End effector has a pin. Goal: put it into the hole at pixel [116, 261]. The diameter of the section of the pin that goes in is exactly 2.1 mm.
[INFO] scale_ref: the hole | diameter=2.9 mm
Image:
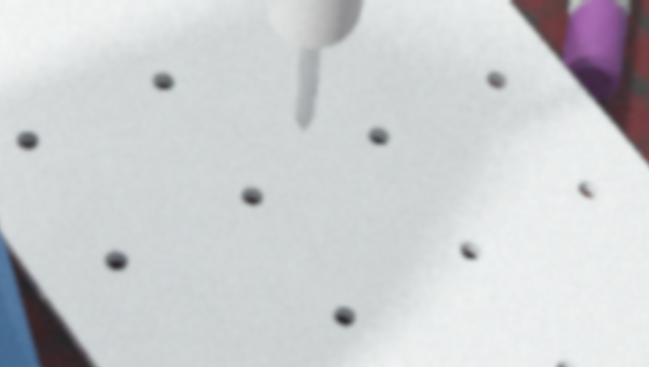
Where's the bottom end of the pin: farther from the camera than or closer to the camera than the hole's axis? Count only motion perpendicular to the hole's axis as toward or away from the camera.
farther
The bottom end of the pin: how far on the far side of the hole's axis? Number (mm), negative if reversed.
2.6
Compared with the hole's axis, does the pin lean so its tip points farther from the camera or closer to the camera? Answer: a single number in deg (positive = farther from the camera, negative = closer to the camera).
17
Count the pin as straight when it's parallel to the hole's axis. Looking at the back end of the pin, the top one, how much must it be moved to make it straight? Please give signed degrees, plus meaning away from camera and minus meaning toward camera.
+17°
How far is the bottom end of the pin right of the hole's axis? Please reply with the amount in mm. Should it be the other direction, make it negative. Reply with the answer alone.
18.9
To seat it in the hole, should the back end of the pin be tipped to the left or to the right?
right
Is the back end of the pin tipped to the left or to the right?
left
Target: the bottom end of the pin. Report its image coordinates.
[303, 131]
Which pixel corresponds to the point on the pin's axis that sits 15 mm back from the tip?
[310, 41]
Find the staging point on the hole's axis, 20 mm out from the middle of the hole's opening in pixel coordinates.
[120, 126]
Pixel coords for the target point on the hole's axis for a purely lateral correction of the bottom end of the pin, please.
[120, 118]
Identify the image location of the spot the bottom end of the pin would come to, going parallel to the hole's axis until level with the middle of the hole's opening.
[273, 269]
